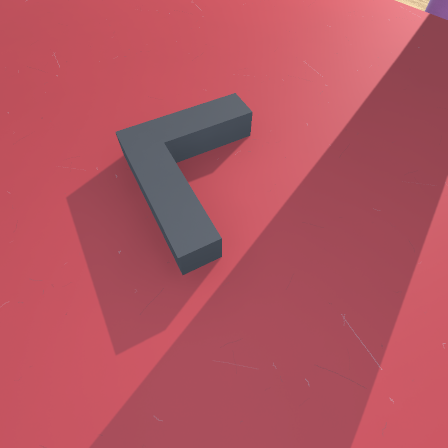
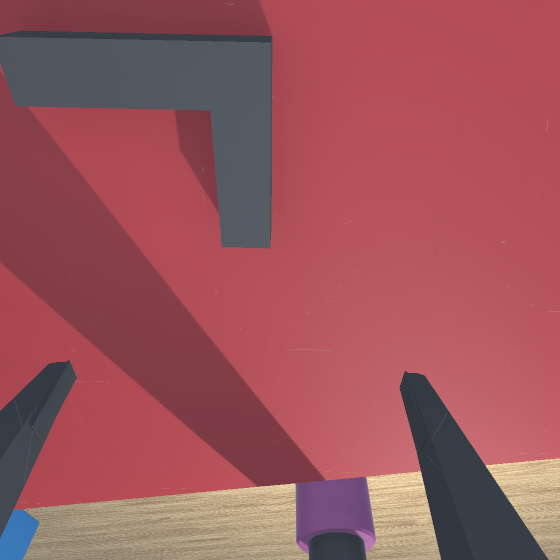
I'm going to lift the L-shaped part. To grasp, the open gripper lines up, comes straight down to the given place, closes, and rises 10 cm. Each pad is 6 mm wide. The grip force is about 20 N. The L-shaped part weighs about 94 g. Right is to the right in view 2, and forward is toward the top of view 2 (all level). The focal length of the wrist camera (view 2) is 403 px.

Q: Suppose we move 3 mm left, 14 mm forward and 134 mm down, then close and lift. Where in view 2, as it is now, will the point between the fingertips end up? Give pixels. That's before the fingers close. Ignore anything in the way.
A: [258, 144]

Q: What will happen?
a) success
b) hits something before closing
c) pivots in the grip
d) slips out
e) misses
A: a

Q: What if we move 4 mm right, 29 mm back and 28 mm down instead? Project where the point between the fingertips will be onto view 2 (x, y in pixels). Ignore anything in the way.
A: [262, 366]

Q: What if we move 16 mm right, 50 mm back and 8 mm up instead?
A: [297, 499]

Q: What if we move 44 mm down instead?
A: [252, 271]

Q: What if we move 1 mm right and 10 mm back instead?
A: [244, 399]

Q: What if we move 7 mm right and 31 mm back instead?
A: [266, 442]

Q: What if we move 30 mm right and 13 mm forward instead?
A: [362, 339]

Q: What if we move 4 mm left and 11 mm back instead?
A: [225, 400]

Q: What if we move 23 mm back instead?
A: [242, 426]
